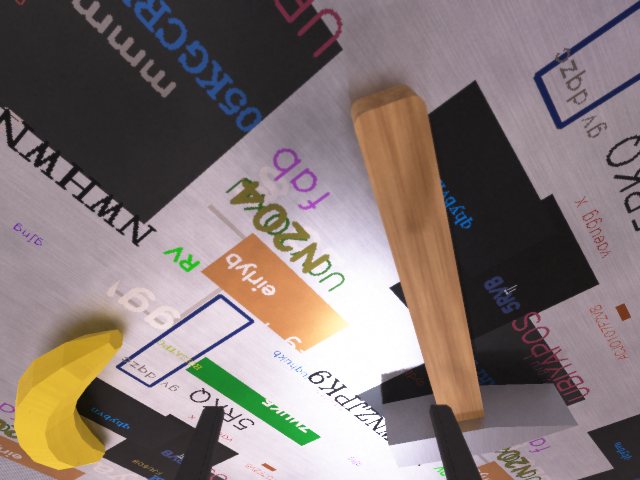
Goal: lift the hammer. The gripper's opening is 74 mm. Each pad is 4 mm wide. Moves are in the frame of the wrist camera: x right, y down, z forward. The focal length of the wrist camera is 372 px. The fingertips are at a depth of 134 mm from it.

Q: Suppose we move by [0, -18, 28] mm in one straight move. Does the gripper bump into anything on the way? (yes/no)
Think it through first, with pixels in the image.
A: Path of the gripper's tip: [326, 408] to [325, 338]
Height above the table: 59 mm to 27 mm
Nothing is in the way.
Answer: no
